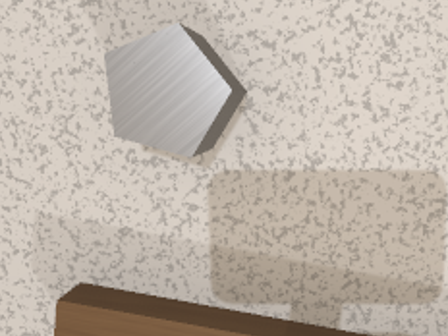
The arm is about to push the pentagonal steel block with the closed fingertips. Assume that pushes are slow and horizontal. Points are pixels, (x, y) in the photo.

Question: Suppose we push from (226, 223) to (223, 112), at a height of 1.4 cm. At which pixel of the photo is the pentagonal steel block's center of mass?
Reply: (178, 93)

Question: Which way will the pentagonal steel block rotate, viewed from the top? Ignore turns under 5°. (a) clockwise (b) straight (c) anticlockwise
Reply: c
